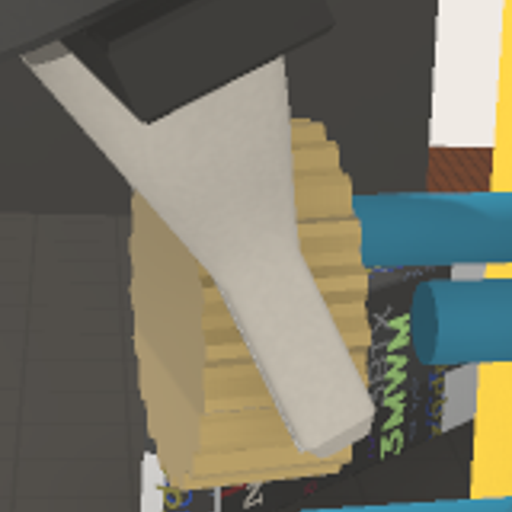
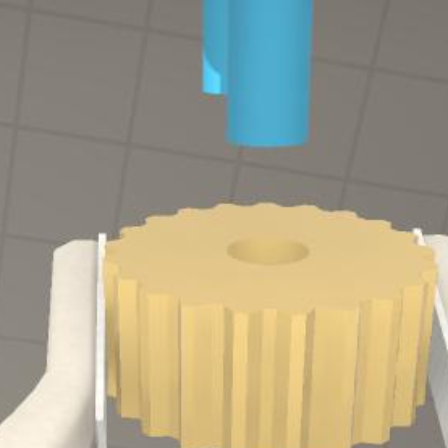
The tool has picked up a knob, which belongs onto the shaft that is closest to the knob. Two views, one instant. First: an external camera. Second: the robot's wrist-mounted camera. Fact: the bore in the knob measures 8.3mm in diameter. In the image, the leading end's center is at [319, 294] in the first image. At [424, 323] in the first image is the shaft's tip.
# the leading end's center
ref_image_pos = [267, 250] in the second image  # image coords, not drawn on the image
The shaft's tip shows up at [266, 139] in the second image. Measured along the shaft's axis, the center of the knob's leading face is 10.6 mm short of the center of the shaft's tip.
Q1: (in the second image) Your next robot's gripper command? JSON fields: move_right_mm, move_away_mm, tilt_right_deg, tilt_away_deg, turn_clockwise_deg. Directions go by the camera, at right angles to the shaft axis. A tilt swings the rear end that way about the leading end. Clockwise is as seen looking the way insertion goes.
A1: {"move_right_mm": -0.4, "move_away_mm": 3.1, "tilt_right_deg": 0, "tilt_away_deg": -3, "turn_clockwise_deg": 0}
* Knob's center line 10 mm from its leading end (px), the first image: [214, 303]
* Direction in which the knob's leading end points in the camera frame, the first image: [0.93, -0.04, 0.37]
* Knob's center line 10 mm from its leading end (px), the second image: [265, 341]
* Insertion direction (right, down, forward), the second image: [-0.01, -0.94, -0.34]
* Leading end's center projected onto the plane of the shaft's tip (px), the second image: [270, 145]
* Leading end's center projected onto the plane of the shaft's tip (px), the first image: [426, 290]
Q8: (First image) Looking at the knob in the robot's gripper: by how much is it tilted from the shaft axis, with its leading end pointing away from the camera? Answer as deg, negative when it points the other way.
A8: -1
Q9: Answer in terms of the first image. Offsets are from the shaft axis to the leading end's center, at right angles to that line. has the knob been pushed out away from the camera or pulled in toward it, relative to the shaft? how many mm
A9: pulled in toward the camera, 0.9 mm
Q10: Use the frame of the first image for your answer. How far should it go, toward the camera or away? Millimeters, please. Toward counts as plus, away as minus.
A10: -0.9 mm
